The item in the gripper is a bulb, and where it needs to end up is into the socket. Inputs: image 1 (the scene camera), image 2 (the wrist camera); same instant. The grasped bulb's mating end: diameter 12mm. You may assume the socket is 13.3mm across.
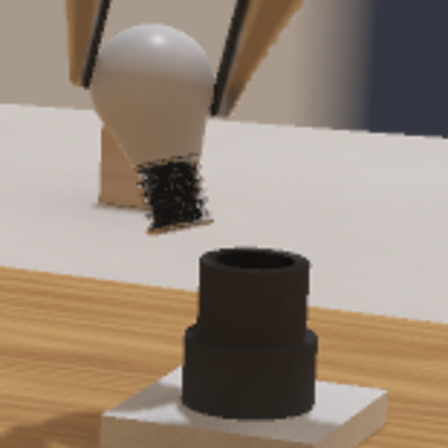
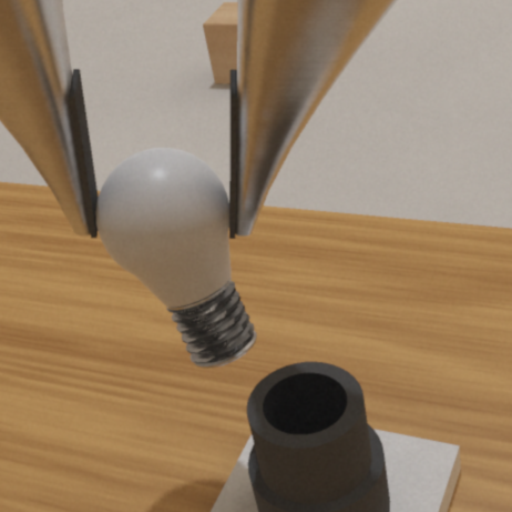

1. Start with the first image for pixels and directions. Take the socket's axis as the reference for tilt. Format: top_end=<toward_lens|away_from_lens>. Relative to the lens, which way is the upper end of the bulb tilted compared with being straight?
top_end=away_from_lens
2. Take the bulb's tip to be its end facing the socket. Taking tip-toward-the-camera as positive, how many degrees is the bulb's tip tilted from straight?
16 degrees
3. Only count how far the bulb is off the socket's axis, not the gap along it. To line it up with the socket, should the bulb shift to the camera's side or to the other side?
the camera's side
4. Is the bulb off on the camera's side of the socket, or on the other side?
the other side
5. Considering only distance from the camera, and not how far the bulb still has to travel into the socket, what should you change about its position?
Move it closer to the camera
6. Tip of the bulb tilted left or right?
Right
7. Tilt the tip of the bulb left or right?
Left
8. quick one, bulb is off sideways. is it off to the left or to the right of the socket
to the left
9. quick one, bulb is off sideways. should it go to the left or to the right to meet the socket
to the right
